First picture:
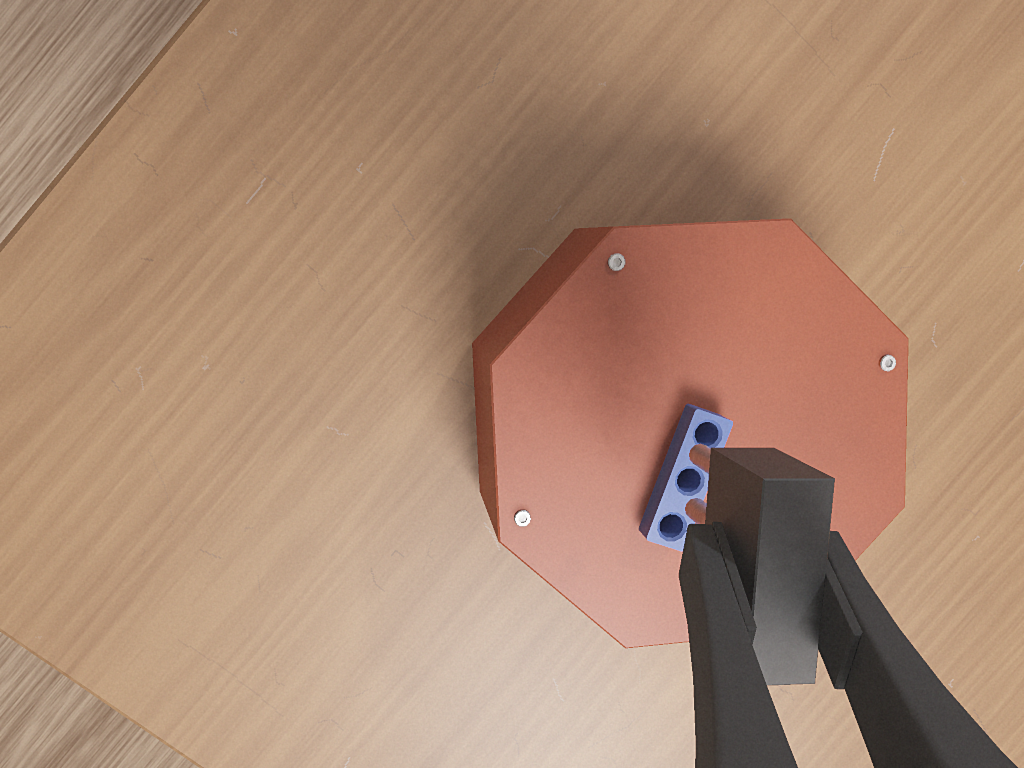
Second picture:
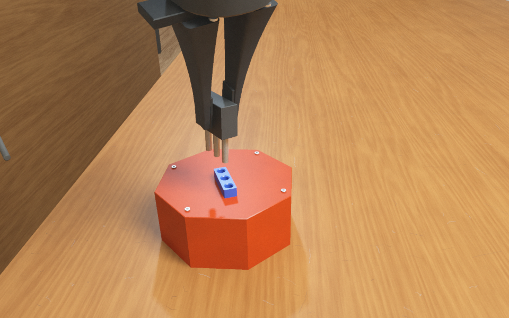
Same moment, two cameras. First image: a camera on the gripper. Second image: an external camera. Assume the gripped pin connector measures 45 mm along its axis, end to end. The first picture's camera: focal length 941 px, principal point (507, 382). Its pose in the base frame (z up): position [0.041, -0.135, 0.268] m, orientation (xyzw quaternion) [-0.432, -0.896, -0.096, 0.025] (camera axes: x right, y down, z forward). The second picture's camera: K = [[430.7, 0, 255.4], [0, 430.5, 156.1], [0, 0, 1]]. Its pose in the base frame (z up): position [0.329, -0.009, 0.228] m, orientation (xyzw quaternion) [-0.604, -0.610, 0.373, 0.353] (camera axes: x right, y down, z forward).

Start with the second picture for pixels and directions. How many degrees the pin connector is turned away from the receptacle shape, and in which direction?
17° counterclockwise
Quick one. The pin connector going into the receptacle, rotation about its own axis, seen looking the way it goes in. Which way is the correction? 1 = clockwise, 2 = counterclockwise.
1
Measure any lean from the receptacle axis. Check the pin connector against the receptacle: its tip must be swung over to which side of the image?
Right
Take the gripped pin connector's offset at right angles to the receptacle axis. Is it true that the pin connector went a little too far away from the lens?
No
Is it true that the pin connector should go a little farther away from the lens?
Yes
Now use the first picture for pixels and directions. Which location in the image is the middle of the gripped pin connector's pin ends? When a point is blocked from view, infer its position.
(695, 508)
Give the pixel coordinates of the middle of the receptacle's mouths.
(689, 481)
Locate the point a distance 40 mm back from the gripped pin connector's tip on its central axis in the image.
(777, 573)
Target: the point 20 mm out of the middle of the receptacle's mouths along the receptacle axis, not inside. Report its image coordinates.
(718, 504)
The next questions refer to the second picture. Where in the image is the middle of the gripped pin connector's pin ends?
(216, 155)
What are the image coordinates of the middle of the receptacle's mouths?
(224, 177)
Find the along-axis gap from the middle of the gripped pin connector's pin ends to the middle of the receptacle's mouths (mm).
21.8 mm
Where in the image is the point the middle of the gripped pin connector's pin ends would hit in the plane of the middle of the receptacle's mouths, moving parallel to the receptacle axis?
(218, 180)
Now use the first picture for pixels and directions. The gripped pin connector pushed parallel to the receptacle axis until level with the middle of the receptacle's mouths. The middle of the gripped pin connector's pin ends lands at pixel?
(665, 482)
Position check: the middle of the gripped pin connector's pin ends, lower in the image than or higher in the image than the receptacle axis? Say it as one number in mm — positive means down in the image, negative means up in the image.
+0.2
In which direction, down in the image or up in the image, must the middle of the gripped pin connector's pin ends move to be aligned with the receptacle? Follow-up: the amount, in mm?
up, 0.2 mm
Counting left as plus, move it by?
-5.9 mm
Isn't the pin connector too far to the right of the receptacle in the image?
No
